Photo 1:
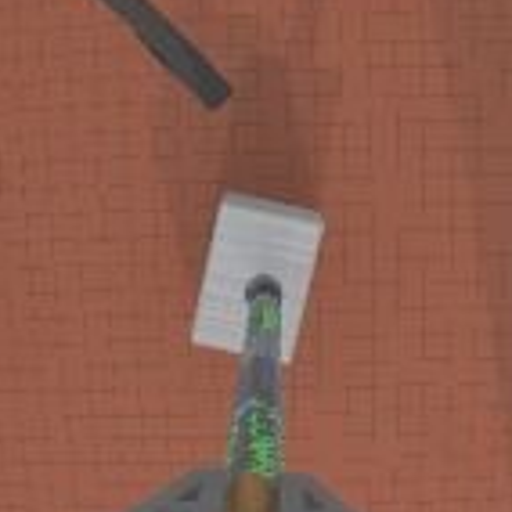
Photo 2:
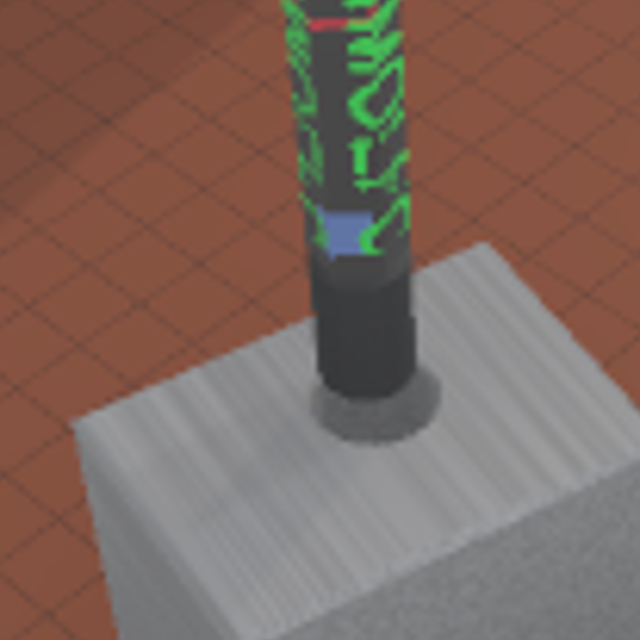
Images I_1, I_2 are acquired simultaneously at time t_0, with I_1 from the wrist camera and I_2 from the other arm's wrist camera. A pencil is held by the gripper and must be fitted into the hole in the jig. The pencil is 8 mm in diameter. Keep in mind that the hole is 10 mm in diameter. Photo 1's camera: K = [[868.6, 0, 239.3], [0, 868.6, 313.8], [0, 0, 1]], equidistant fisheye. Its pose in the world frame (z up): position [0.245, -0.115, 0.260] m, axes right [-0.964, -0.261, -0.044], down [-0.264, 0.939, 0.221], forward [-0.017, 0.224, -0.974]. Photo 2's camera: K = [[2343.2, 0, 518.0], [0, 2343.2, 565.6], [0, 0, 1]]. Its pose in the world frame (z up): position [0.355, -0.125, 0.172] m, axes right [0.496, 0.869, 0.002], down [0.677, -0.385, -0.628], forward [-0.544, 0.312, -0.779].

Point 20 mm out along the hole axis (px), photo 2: (362, 214)
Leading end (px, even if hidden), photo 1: (266, 295)
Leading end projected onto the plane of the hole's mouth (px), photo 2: (368, 390)
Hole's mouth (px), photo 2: (375, 396)
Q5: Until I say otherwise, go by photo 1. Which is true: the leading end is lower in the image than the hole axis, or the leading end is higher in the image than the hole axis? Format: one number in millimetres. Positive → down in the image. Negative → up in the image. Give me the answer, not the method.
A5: 0.1
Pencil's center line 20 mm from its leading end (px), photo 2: (354, 187)
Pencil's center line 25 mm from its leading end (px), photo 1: (264, 316)
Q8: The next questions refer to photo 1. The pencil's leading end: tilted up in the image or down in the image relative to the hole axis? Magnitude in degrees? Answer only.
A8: 0.0°
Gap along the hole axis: 2.1 mm
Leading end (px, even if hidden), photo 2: (367, 373)
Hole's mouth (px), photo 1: (263, 294)
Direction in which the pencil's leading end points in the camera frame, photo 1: [0.04, -0.22, 0.97]
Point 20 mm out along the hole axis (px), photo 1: (262, 310)
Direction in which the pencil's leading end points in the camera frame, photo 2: [0.00, 0.63, 0.78]
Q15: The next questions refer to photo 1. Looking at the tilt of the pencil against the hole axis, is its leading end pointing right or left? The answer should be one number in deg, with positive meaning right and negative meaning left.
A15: 0.0
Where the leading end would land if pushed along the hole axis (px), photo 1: (266, 294)
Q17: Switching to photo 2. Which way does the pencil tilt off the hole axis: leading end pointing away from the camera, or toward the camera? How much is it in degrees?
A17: 0.0°
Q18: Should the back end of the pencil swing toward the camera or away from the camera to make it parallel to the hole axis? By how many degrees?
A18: 0.0°
